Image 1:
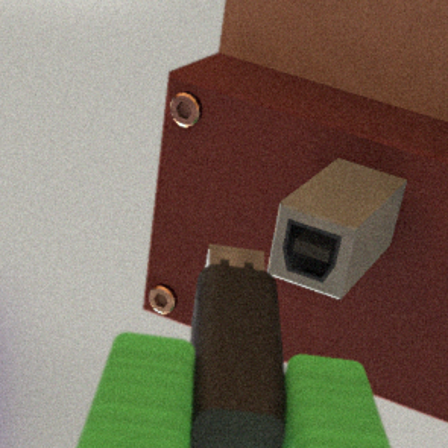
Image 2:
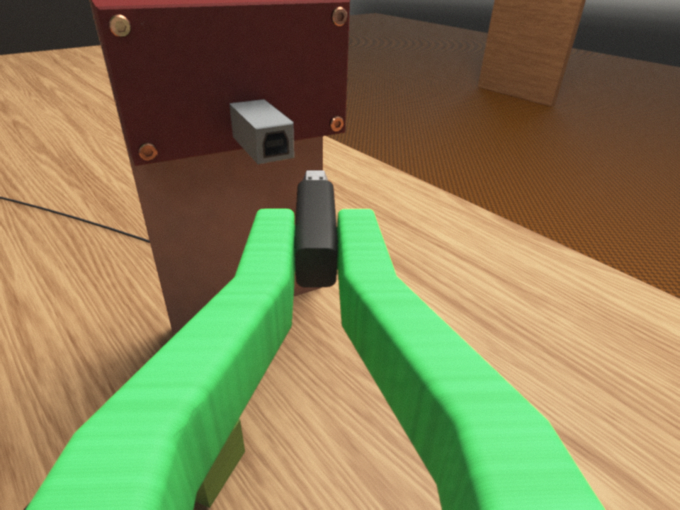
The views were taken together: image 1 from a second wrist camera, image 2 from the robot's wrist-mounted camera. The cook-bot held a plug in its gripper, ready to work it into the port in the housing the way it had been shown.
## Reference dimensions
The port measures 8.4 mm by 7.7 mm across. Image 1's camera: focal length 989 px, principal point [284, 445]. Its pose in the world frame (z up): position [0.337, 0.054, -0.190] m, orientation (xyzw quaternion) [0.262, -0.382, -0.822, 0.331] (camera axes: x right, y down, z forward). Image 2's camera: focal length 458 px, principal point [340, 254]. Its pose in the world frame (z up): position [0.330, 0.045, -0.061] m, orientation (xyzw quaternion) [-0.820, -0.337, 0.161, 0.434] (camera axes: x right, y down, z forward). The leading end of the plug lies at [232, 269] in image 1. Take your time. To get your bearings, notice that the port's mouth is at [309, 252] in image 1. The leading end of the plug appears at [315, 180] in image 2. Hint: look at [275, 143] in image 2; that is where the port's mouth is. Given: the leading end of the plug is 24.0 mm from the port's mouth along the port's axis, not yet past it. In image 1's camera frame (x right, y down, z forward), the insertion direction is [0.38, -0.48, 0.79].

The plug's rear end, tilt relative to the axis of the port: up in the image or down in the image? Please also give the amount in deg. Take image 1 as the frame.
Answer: 4° down
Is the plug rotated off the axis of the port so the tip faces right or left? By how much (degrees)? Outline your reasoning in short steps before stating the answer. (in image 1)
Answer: Tip at [232, 269]
30 mm back along its center line: [234, 376]
If it were straight, that would be at [131, 352]
The difference has a component of 92.6 px right
At about 7.39 px/mm, that's 92.6 / 7.39 = 12.5 mm
Its rear end leans asin(12.5 / 30) = 25° that way, so its tip points left
Answer: 25° left
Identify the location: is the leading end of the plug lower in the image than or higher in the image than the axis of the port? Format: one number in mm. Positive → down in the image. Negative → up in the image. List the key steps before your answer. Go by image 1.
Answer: Tip at [232, 269], port at [309, 252]
Gap along the axis ≈ 24.0 mm
Pushed straight in, it lands at [292, 220]
Its miss has a component of 29.2 px up in the image
Scale that way ≈ 5.76 px/mm
Offset = 29.2 / 5.76 = 5.1 mm
Answer: -5.1
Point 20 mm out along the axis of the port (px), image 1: [263, 295]
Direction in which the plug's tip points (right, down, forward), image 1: [-0.05, -0.58, 0.81]
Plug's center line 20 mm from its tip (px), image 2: [315, 211]
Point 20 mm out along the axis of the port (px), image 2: [298, 165]
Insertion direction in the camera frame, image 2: [-0.47, -0.52, 0.72]
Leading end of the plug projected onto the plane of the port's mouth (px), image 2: [286, 154]
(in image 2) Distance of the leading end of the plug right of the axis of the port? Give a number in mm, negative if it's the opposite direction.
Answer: 3.9
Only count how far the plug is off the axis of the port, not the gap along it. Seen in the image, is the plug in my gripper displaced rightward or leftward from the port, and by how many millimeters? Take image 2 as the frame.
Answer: Rightward, 3.9 mm
